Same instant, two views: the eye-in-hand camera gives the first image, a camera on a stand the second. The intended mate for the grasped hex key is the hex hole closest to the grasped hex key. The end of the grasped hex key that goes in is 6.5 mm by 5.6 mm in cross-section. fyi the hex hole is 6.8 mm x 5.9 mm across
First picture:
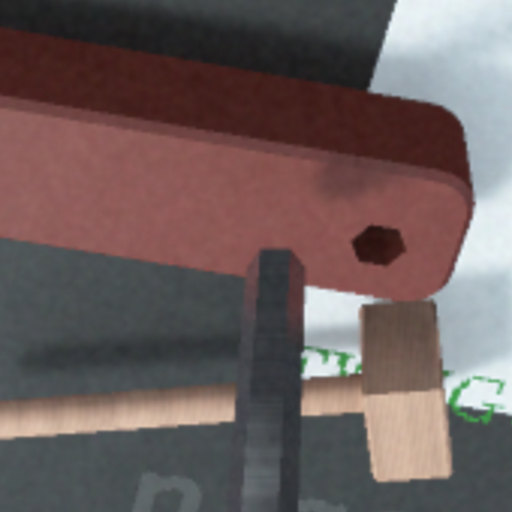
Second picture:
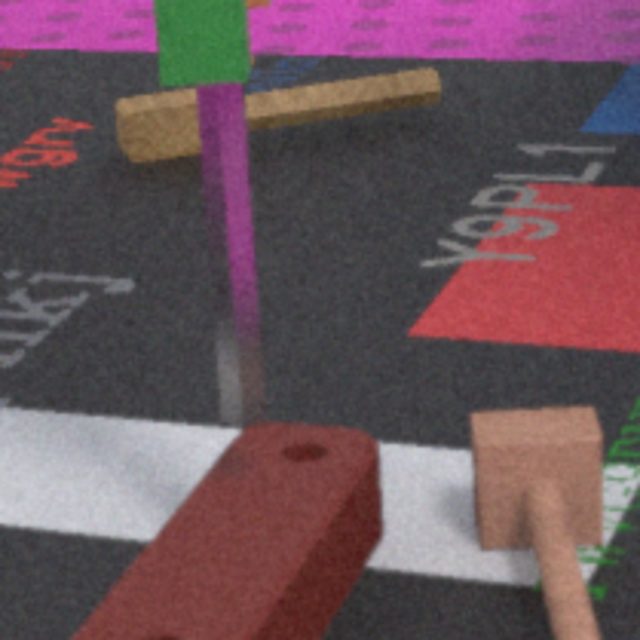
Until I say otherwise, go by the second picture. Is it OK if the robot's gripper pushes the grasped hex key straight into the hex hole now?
Not yet. Turn the grasped hex key 13 deg clockwise, as seen from its rear end. Shift the grasped hex key 7 mm right and 11 mm away from the camera. Then push it straight in.
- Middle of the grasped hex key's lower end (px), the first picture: (276, 265)
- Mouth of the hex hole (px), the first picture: (378, 245)
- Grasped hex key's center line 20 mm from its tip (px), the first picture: (268, 404)
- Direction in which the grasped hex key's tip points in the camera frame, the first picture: [0.04, -0.54, 0.84]
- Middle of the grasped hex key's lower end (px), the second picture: (245, 419)
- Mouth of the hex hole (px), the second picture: (304, 452)
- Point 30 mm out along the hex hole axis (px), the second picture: (291, 243)
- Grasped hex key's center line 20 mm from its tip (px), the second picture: (234, 276)
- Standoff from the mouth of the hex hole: 10 mm
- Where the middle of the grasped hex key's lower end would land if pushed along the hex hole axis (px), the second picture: (250, 489)
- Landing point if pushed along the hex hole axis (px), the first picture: (278, 205)

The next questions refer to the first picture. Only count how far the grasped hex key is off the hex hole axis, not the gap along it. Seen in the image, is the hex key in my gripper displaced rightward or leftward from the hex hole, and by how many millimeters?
Leftward, 12 mm

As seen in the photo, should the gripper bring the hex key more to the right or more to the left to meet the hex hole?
It should bring it more to the right.
